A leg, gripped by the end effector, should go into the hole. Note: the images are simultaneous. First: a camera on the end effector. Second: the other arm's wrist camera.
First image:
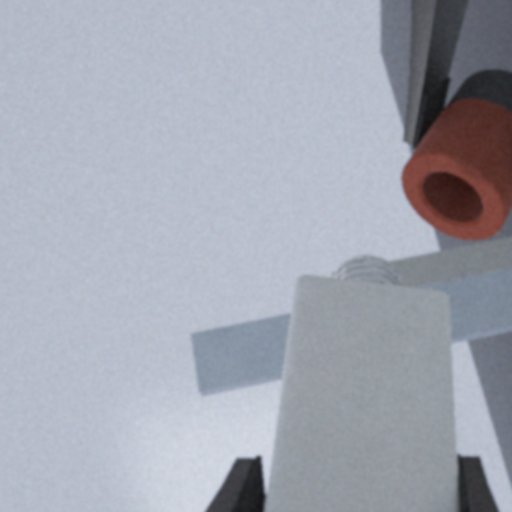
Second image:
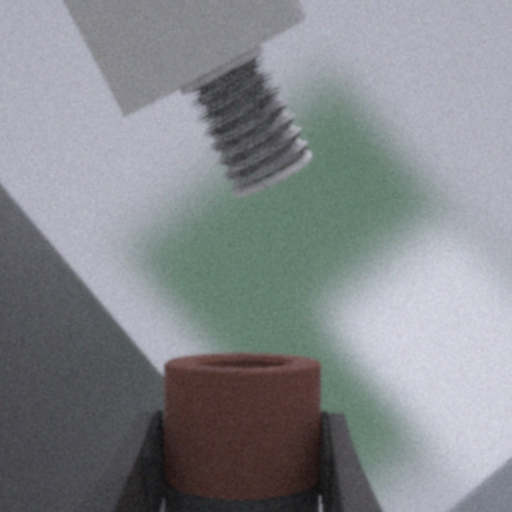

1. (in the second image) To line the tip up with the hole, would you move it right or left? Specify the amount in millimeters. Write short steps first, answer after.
Tip at [273, 176], hole at [243, 361]
Gap along the axis ≈ 33.0 mm
Pushed straight in, it lands at [272, 363]
Its miss has a component of 28.9 px right
Scale that way ≈ 5.5 px/mm
Offset = 28.9 / 5.5 = 5.3 mm
So: 5.3 mm left
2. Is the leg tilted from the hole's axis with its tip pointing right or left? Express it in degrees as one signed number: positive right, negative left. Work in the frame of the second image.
27
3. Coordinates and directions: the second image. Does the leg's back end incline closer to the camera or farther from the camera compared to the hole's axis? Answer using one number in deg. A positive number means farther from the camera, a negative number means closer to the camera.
-20
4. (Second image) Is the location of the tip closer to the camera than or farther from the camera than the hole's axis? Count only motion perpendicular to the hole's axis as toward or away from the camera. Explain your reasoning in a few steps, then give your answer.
The second image: tip at [273, 176], hole at [243, 361]
The first image: tip at [367, 281], hole at [450, 200]
Let g be the gap along the axis, d the offset away from the second image's camera, and s the offset to the right in the second image
s ≈ 5.3 mm
In the second image it looks 32.4 mm out along the axis: 0.99 g + 0.12 d = 32.4
In the first image it looks 25.3 mm out along the axis: 0.79 g + 0.58 d + 0.2 s = 25.3
Solving: g = 33.1 mm, d = -3.3 mm
So: closer
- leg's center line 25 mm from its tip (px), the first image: [363, 357]
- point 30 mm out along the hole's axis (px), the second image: [243, 196]
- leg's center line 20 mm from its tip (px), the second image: [219, 66]
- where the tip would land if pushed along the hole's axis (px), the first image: [432, 183]
